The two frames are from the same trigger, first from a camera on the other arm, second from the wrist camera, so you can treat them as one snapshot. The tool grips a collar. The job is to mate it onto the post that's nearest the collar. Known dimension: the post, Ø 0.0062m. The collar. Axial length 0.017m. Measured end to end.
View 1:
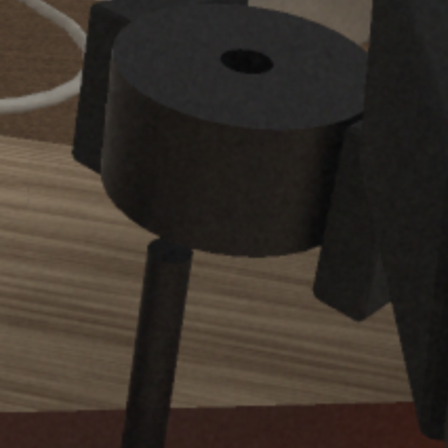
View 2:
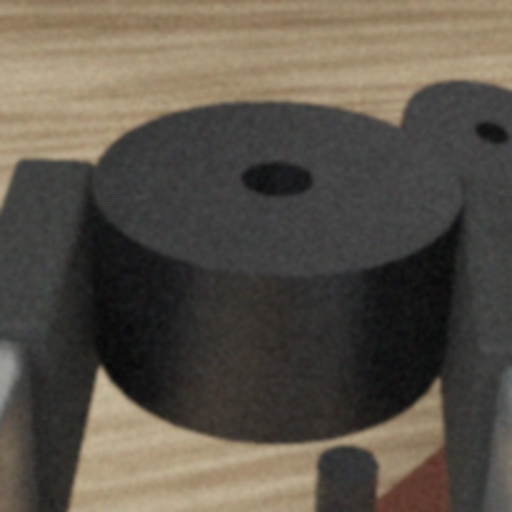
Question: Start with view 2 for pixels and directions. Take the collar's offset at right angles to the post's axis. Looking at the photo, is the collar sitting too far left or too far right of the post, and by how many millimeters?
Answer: Too far left, 8.2 mm
